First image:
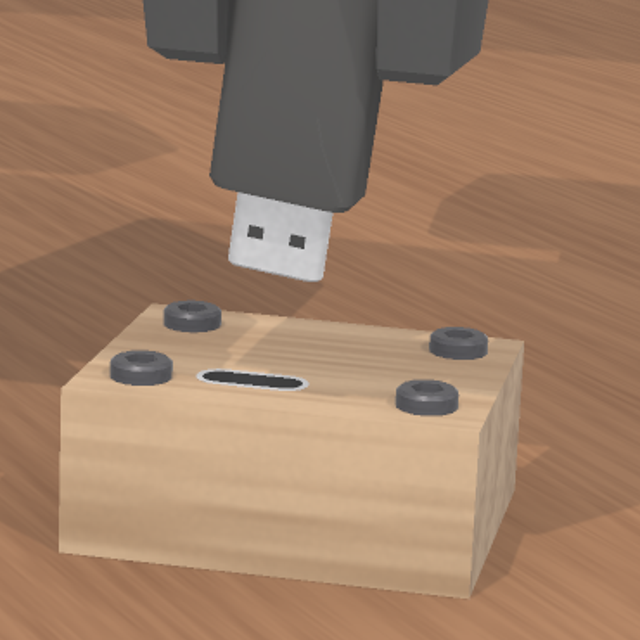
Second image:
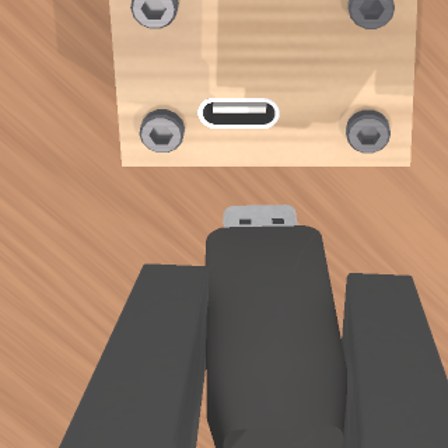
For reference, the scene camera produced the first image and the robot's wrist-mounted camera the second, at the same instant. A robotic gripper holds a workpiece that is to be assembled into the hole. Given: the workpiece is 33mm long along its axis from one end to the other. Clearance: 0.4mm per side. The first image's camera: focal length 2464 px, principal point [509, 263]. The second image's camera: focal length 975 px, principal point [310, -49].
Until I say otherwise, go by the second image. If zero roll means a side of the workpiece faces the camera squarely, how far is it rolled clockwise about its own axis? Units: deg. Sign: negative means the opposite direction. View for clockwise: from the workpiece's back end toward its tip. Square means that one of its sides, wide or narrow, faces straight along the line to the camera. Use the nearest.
7
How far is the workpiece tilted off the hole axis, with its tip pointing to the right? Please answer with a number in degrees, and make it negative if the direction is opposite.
-6
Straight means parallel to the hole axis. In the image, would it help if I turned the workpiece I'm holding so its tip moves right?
Yes
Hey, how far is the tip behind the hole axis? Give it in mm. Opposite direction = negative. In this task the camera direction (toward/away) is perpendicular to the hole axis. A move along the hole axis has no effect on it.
6
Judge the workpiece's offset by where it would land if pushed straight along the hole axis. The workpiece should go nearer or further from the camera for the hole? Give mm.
Nearer, 6 mm.
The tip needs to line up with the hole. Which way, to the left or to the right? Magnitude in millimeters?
left, 4 mm
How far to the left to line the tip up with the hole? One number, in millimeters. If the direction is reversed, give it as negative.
4
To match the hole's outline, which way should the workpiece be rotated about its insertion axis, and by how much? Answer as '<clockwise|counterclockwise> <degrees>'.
counterclockwise 3
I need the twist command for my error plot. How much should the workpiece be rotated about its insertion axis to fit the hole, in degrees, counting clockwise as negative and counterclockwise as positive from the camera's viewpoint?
3°
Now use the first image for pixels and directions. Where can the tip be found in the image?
[275, 270]
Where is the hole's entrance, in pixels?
[252, 380]
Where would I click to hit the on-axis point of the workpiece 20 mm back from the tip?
[309, 41]
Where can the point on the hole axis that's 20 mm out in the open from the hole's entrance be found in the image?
[260, 159]
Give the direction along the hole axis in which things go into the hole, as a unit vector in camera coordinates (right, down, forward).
[-0.06, 0.96, 0.26]
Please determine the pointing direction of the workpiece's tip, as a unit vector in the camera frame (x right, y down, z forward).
[-0.17, 0.95, 0.28]
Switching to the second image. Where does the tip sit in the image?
[259, 213]
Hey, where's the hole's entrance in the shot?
[238, 113]
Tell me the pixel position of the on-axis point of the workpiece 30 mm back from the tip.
[280, 422]
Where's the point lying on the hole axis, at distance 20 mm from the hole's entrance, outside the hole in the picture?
[225, 209]
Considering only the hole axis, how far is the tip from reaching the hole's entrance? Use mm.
12 mm
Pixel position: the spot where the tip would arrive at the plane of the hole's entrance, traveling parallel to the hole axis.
[264, 156]
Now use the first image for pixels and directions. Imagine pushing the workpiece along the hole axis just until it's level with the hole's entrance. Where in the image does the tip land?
[269, 404]
